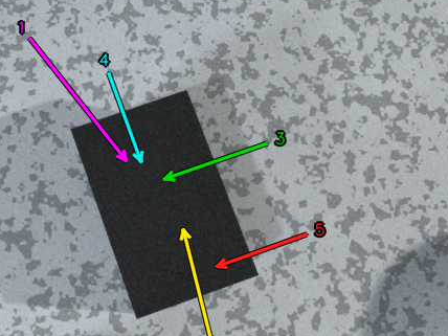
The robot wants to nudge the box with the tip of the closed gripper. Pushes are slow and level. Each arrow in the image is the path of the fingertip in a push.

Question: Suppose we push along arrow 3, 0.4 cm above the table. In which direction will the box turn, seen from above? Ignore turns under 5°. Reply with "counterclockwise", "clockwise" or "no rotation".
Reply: counterclockwise
